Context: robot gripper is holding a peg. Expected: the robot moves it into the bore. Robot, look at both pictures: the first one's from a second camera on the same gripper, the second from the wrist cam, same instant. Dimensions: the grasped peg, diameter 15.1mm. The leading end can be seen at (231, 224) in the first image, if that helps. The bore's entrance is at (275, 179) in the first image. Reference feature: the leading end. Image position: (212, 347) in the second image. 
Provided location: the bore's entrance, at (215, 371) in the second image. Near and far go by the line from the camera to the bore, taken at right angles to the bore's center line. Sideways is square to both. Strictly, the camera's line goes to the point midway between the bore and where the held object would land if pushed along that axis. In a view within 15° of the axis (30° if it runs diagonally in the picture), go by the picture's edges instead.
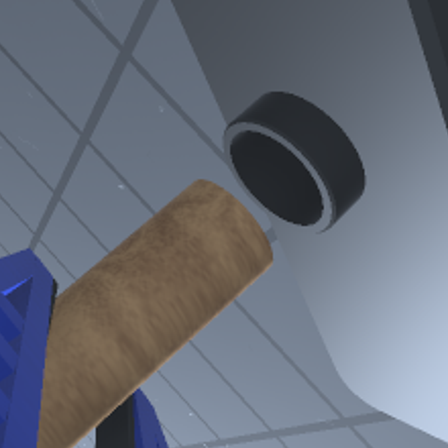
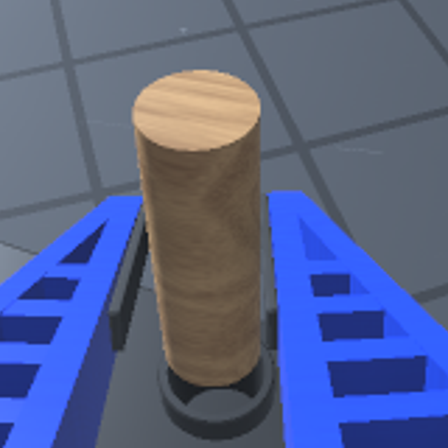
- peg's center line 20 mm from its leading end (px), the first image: (119, 322)
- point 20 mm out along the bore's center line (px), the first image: (176, 271)
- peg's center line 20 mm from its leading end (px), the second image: (206, 265)
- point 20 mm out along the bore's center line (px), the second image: (209, 305)
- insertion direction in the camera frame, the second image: [0.02, 0.76, 0.65]
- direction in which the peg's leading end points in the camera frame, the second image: [0.01, 0.81, 0.59]
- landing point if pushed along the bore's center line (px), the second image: (215, 378)
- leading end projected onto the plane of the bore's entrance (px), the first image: (280, 178)
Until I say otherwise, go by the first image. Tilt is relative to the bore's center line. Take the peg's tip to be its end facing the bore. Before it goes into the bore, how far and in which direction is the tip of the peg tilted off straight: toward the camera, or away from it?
4° toward the camera
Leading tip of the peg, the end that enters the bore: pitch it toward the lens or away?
Away
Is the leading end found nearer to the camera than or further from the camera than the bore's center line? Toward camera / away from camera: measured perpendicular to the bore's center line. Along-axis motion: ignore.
nearer
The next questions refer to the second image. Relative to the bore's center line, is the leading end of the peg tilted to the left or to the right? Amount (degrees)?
left, 1°
